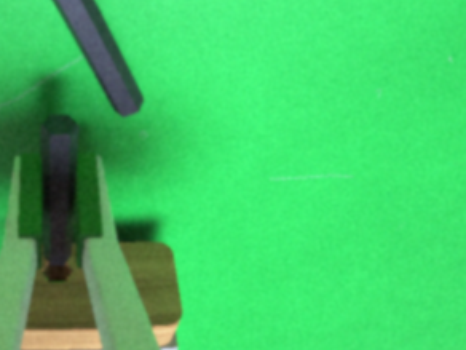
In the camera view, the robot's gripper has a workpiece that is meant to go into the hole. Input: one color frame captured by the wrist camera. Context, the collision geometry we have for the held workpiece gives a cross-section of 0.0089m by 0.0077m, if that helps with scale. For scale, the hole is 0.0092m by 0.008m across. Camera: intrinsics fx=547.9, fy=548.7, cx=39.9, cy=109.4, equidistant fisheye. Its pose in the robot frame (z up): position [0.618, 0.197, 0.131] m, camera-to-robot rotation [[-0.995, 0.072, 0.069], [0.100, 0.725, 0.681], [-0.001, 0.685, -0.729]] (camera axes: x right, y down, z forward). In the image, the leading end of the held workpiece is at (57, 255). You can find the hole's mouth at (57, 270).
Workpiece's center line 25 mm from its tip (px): (58, 207)
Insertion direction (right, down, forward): [0.01, 0.73, 0.68]
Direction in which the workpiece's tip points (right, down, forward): [0.01, 0.73, 0.68]
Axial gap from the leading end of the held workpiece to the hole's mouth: 9.5 mm
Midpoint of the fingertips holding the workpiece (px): (57, 172)
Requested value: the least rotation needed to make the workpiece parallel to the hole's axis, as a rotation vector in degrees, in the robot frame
[0, 0, 0]
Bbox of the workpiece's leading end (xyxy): [45, 246, 69, 264]
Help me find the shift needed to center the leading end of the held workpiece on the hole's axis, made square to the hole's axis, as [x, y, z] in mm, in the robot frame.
[-0.1, 0.0, 0.1]
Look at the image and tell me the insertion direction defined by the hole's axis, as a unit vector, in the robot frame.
[0.09, 1.00, 0.00]
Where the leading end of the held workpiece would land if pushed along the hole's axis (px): (56, 270)
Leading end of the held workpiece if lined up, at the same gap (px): (57, 255)
